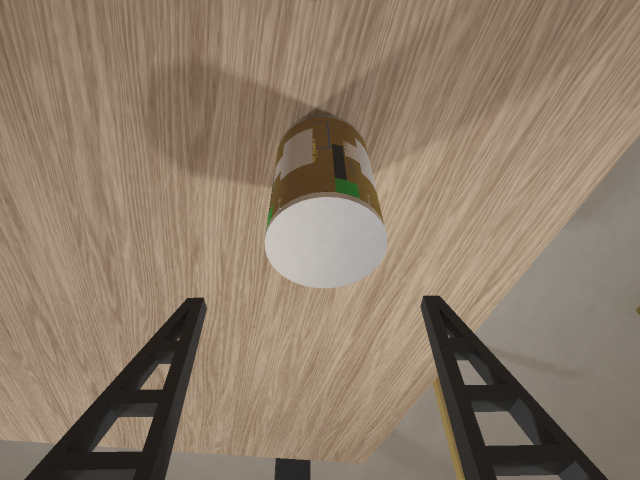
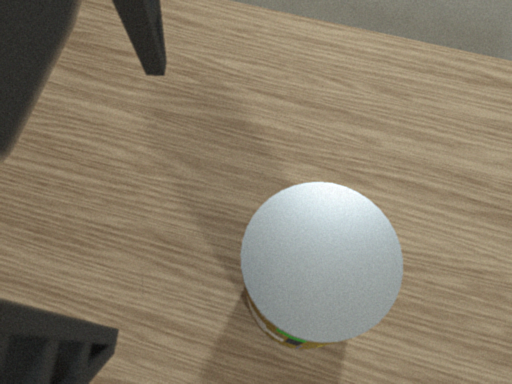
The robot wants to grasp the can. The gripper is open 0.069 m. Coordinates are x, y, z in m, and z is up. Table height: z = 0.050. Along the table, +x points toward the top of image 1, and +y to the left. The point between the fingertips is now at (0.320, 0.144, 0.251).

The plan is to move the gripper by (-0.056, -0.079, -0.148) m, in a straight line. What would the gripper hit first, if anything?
The can

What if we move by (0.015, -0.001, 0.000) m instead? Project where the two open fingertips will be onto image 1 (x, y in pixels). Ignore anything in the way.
(198, 269) and (434, 267)
